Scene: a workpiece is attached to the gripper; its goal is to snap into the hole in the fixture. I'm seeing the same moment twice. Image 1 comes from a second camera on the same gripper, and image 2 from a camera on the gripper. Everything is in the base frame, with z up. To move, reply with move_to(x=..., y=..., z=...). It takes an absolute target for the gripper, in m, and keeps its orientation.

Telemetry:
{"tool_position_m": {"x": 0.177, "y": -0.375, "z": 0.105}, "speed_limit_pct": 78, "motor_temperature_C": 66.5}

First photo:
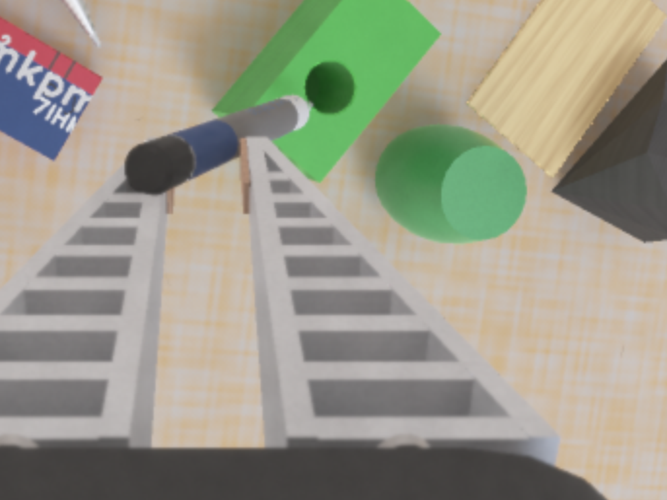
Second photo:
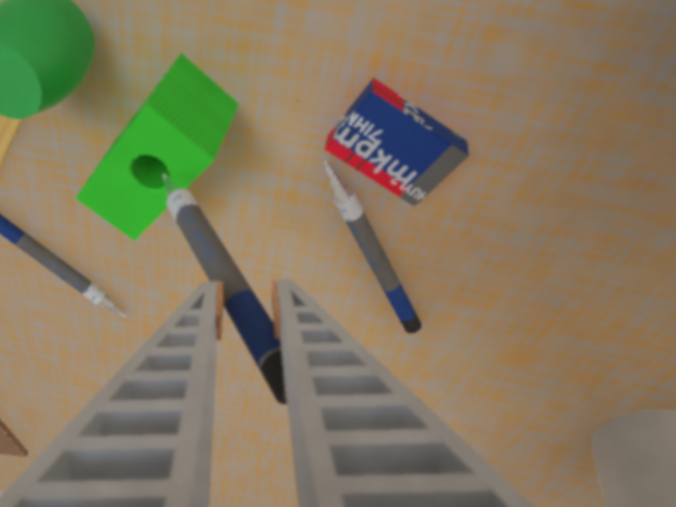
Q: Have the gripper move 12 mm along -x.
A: move_to(x=0.165, y=-0.375, z=0.105)
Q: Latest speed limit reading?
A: 78%
